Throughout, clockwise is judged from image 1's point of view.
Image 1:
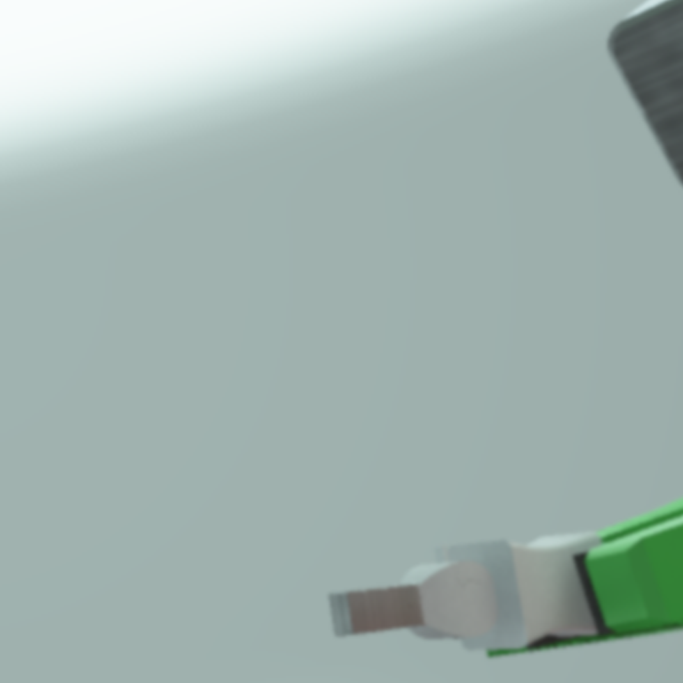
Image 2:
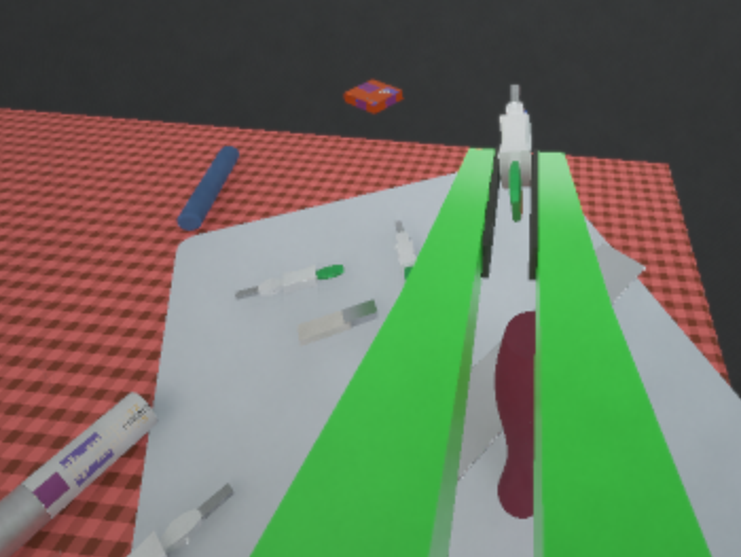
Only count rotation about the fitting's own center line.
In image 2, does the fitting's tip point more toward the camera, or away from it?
Away
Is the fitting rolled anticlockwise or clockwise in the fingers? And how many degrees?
Clockwise, 7°
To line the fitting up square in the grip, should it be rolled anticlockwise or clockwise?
Anticlockwise
